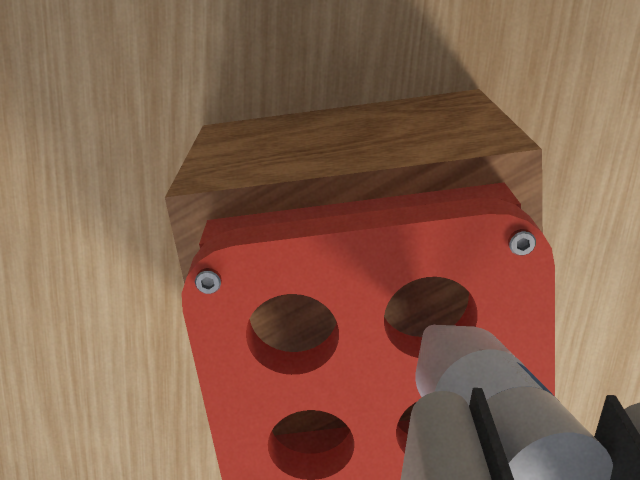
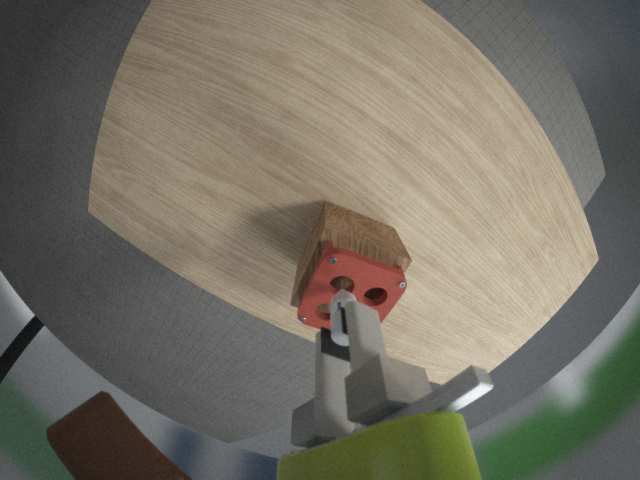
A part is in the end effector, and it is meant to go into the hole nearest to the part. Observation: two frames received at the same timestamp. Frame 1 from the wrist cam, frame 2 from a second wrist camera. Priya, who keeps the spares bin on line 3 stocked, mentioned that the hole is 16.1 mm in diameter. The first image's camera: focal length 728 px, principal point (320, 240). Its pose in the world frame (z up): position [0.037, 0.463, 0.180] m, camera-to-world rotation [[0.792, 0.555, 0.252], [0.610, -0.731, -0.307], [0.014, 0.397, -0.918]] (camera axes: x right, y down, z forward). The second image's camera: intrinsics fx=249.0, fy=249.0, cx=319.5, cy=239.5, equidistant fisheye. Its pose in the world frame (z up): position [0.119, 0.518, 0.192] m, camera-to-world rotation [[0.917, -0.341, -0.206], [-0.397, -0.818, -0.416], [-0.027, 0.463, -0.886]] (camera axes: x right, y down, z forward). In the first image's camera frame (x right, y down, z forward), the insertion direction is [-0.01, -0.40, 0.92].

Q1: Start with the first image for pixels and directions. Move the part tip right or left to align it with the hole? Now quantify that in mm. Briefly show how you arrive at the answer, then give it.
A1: Tip at (433, 334), hole at (430, 318)
Gap along the axis ≈ 4.5 mm
Pushed straight in, it lands at (429, 321)
Its miss has a component of 2.3 px left
Scale that way ≈ 5.88 px/mm
Offset = 2.3 / 5.88 = 0.4 mm
=> 0.4 mm right
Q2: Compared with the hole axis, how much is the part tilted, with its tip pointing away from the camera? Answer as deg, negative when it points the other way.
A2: 3
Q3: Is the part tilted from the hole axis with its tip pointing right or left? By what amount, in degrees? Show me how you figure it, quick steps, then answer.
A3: Tip at (433, 334)
30 mm back along its center line: (510, 432)
If it were straight, that would be at (469, 455)
The difference has a component of 46.1 px right
At about 7.94 px/mm, that's 46.1 / 7.94 = 5.8 mm
Its tail end leans asin(5.8 / 30) = 11° that way, so its tip points left
=> 11° left
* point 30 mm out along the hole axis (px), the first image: (465, 430)
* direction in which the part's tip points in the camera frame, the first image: [-0.18, -0.29, 0.94]
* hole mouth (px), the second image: (341, 286)
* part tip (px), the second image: (342, 291)
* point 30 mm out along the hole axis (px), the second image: (344, 321)
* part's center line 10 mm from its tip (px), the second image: (343, 299)
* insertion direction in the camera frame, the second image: [0.03, -0.46, 0.89]
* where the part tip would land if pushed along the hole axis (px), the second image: (342, 287)
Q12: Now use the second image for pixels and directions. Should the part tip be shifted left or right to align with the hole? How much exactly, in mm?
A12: 0.2 mm left
